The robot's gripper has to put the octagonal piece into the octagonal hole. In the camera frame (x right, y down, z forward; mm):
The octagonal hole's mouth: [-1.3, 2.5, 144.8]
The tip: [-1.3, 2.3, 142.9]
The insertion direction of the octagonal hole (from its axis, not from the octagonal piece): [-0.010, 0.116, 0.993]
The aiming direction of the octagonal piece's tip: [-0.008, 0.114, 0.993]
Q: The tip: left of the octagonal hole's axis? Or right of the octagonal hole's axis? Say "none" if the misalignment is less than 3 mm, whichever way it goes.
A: none

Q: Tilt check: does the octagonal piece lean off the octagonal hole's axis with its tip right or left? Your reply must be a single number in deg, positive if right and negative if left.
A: 0

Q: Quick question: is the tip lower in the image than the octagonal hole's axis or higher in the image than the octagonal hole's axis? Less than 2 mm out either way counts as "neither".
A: neither
